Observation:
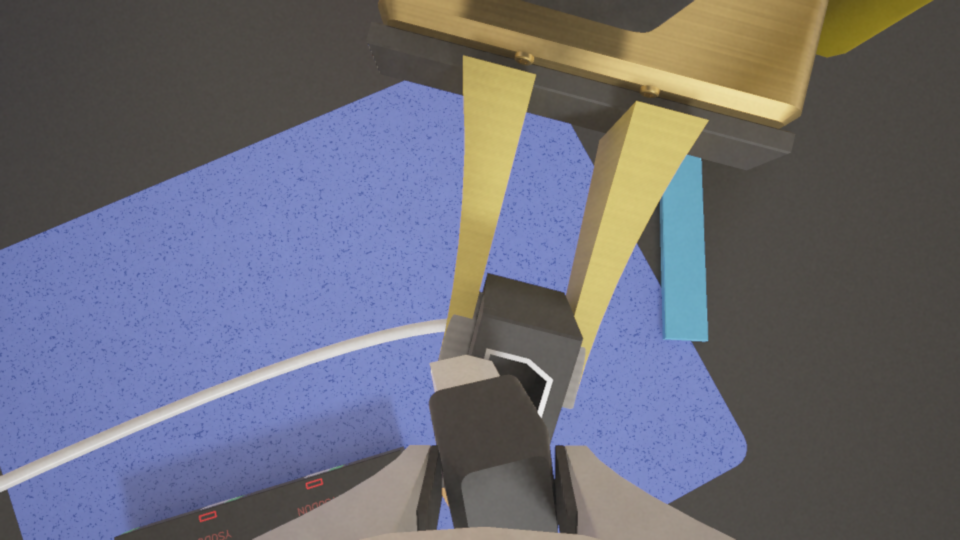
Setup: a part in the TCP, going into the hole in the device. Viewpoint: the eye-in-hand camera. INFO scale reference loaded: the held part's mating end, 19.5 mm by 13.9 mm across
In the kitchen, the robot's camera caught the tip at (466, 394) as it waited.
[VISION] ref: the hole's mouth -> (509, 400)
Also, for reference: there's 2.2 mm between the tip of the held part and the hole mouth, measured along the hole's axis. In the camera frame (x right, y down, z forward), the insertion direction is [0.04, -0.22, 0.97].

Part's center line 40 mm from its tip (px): (510, 508)
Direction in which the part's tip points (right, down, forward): [-0.20, -0.25, 0.95]
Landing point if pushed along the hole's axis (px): (466, 390)
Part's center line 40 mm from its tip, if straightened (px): (450, 503)

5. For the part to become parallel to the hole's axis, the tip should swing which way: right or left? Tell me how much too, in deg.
Right, 14 deg

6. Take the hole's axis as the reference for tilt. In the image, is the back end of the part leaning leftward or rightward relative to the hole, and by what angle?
Rightward, 14°

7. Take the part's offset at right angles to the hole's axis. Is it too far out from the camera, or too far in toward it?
Too far in toward the camera, 1.9 mm.

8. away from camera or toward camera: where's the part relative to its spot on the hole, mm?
toward camera, 1.9 mm

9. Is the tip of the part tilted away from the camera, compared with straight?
No

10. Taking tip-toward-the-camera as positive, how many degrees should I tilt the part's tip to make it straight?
-2 degrees

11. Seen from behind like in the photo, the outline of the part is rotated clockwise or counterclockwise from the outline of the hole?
counterclockwise

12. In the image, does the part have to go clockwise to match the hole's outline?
Yes.
